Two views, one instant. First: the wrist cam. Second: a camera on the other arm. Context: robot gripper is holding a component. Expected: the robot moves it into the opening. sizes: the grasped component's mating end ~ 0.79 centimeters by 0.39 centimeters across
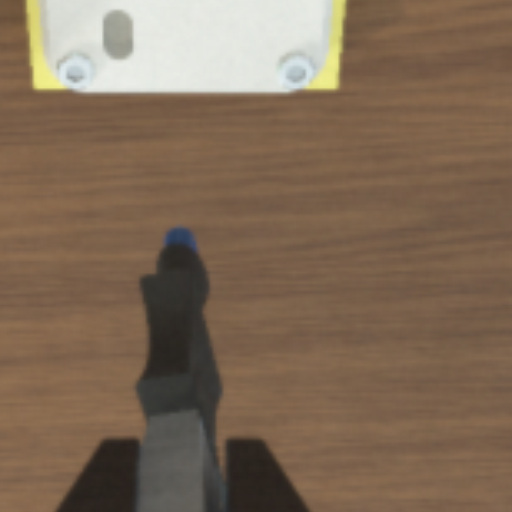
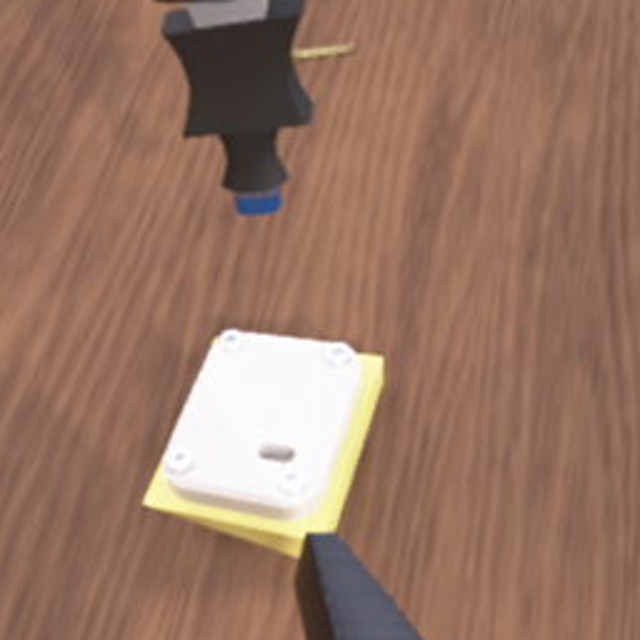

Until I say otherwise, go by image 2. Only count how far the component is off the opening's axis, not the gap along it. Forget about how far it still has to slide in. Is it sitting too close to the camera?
No
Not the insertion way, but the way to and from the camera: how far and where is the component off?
9.8 mm too far from the camera
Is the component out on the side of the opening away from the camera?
Yes
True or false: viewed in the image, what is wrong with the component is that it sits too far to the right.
True
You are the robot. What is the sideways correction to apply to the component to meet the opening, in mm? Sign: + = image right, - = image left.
-4.1 mm
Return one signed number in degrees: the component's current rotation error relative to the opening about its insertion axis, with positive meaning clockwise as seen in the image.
-12
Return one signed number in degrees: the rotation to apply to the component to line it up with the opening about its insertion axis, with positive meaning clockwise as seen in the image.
12
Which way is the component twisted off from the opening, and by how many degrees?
Counterclockwise, 12°
